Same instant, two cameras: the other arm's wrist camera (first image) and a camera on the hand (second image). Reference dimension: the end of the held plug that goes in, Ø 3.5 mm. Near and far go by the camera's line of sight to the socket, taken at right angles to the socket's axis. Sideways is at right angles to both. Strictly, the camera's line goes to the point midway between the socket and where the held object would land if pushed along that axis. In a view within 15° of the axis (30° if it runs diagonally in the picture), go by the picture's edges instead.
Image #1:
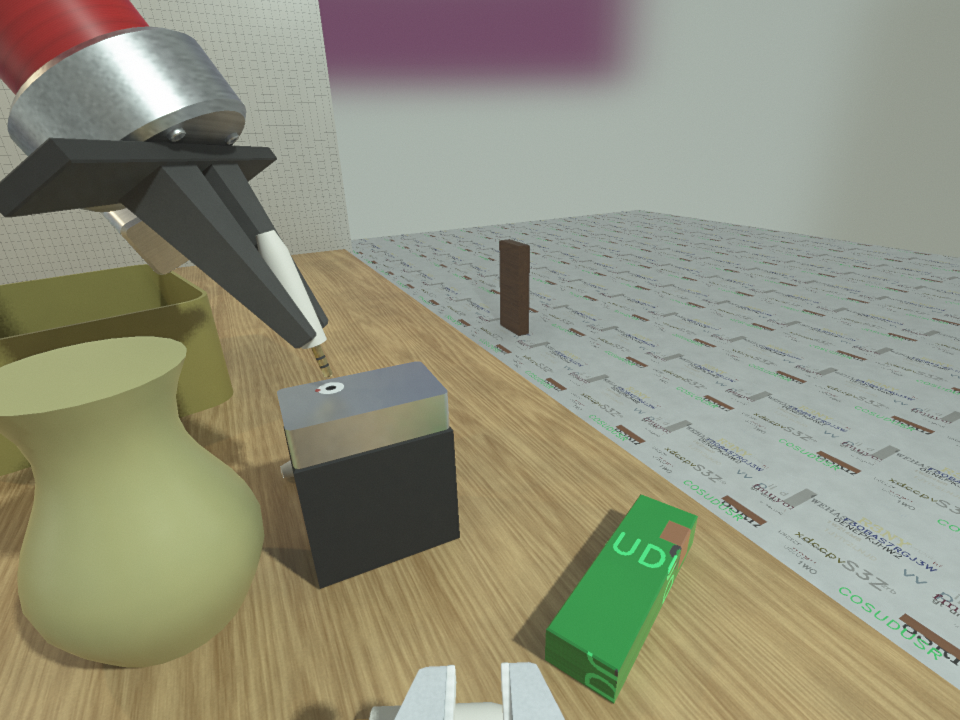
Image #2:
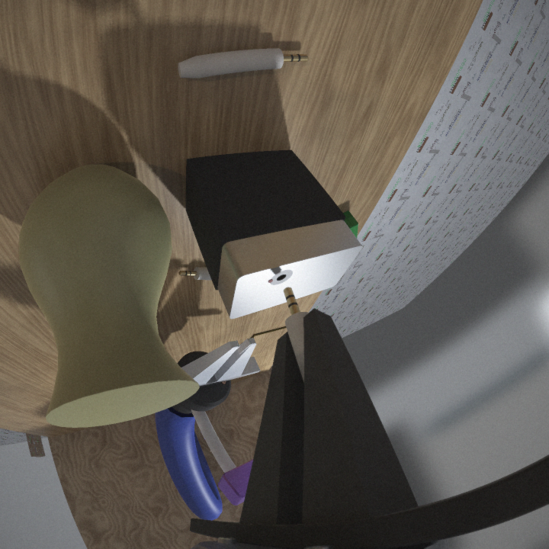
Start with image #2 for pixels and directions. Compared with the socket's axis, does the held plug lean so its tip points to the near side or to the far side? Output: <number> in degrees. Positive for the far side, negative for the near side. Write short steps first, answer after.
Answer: Tip at (287, 288)
10 mm back along its center line: (294, 310)
If it were straight, that would be at (298, 310)
The difference has a component of 1.8 px to the near side
At about 0.81 px/mm, that's 1.8 / 0.81 = 2.2 mm
Its back end leans asin(2.2 / 10) = 13° that way, so its tip points to the far side
Answer: 13

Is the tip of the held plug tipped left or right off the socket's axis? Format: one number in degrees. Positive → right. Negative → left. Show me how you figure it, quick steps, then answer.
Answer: Tip at (287, 288)
10 mm back along its center line: (294, 310)
If it were straight, that would be at (298, 310)
The difference has a component of 3.4 px left
At about 2.73 px/mm, that's 3.4 / 2.73 = 1.2 mm
Its back end leans asin(1.2 / 10) = 7° that way, so its tip points right
Answer: 7
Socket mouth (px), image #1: (330, 388)
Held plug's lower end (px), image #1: (328, 376)
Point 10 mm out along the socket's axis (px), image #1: (326, 364)
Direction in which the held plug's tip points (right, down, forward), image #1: [0.27, 0.88, 0.38]
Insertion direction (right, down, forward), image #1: [0.02, 0.91, 0.42]
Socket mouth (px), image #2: (281, 277)
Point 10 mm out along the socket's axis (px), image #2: (292, 298)
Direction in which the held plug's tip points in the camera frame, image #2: [-0.24, -0.76, 0.61]
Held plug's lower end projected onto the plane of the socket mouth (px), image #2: (281, 277)
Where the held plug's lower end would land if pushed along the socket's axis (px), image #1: (331, 388)
